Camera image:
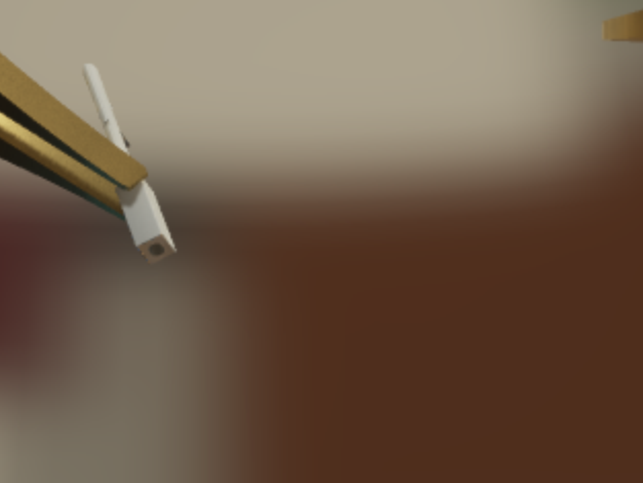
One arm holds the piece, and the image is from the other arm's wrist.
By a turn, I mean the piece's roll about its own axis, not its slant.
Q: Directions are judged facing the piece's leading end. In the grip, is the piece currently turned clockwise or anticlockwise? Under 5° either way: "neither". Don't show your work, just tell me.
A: Anticlockwise
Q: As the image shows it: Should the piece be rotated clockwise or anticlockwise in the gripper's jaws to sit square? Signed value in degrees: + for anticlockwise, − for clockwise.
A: -23
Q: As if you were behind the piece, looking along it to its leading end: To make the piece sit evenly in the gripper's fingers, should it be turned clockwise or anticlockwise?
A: Anticlockwise
